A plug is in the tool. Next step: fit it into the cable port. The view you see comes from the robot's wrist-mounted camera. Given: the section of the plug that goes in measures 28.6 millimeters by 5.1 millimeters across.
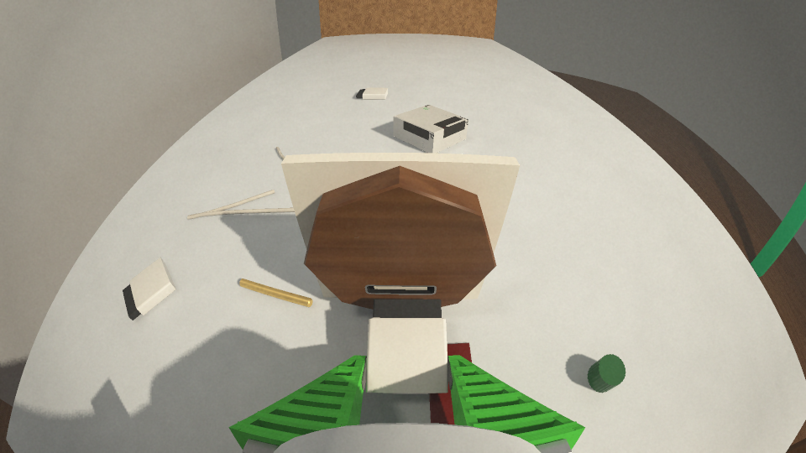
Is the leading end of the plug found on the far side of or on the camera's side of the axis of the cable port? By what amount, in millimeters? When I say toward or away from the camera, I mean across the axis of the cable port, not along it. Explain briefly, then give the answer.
Leading end at [407, 301], cable port at [400, 290]
Gap along the axis ≈ 3.7 mm
Pushed straight in, it lands at [407, 293]
Its miss has a component of 3.8 px away from the camera
Scale that way ≈ 1.27 px/mm
Offset = 3.8 / 1.27 = 3.0 mm
So: Far side, 3.0 mm
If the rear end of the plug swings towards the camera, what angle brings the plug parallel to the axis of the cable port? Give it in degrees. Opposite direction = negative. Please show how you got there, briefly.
Leading end at [407, 301]
30 mm back along its center line: [407, 370]
If it were straight, that would be at [407, 367]
The difference has a component of 5.0 px away from the camera
At about 0.8 px/mm, that's 5.0 / 0.8 = 6.2 mm
Its rear end leans asin(6.2 / 30) = 12° that way, so its leading end points towards the camera
So: 12
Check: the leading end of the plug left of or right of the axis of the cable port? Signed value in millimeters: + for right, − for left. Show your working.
Leading end at [407, 301], cable port at [400, 290]
Gap along the axis ≈ 3.7 mm
Pushed straight in, it lands at [407, 293]
Its miss has a component of 6.6 px right
Scale that way ≈ 2.32 px/mm
Offset = 6.6 / 2.32 = 2.8 mm
So: 2.8
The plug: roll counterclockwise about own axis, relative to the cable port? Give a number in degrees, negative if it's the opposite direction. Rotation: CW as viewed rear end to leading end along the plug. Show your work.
Across its leading end, its midline runs from [374, 300] to [440, 300]
Matched to the cable port, that would run from [374, 300] to [440, 301]
So it's rolled about 1° counterclockwise
So: 1
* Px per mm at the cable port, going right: 2.3
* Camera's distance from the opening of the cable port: 12.7 cm
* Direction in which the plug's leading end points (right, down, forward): [0.00, -0.82, 0.57]
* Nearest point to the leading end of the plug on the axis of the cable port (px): [400, 297]
